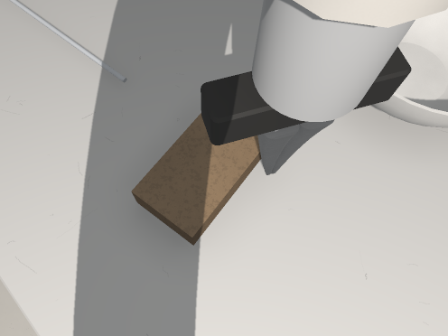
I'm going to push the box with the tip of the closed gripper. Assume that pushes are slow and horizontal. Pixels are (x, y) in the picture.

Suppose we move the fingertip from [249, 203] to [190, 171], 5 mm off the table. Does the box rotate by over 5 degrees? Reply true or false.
true
